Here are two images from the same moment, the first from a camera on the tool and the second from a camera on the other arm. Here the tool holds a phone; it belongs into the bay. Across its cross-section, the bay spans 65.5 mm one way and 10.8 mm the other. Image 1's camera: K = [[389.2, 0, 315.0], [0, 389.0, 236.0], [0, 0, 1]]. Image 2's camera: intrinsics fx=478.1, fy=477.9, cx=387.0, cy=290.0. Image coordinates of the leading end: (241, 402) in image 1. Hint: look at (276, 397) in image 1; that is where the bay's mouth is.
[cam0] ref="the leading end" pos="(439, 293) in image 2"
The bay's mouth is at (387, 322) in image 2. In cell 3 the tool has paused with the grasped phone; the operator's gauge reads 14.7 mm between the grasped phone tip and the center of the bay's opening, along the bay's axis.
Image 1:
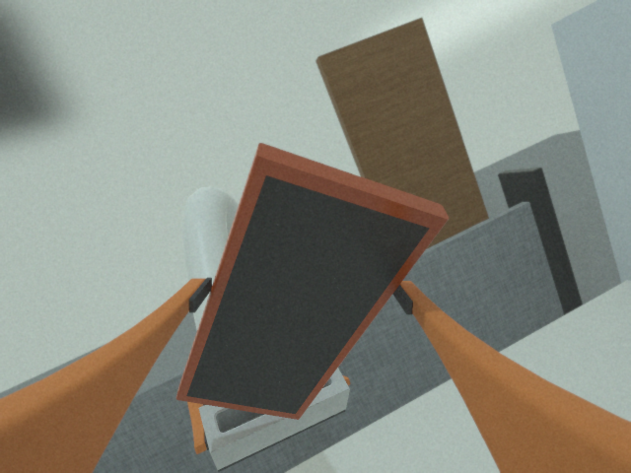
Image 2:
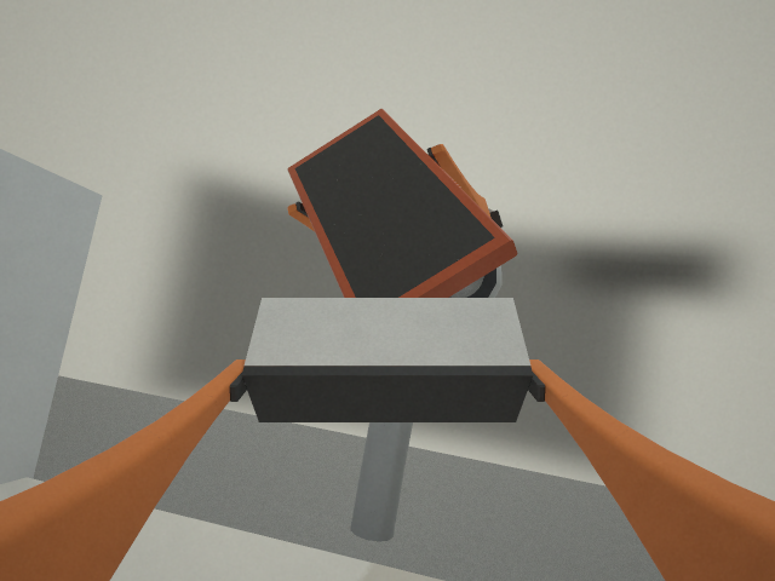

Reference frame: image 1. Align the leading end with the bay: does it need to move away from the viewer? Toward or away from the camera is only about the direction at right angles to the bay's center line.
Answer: yes
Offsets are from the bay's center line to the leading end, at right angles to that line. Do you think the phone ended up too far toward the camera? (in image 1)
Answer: Yes
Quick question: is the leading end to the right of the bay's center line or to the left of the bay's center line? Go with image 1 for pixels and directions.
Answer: left
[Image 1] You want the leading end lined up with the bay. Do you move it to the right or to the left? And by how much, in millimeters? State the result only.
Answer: 18 mm right
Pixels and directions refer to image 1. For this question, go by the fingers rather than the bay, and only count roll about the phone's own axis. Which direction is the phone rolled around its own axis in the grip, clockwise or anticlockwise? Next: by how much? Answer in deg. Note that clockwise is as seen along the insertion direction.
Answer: 1° anticlockwise
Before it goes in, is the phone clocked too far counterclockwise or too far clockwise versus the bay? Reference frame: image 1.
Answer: clockwise
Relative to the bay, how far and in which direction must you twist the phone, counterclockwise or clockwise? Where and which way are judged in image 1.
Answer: Twist it 25° counterclockwise.
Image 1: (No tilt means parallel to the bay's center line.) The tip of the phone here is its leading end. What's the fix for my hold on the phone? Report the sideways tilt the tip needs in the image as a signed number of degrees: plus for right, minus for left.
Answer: 20°
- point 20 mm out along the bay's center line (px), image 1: (274, 380)
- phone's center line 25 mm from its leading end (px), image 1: (255, 376)
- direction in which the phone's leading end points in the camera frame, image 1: [-0.37, 0.73, 0.57]
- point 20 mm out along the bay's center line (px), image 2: (387, 281)
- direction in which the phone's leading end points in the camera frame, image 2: [0.34, 0.61, -0.72]
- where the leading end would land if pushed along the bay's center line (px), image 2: (442, 324)
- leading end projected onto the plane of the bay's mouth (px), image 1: (244, 414)
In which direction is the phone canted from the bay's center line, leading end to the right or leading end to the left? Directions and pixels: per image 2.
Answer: right
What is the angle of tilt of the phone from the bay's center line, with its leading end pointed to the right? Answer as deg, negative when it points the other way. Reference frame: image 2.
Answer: 20
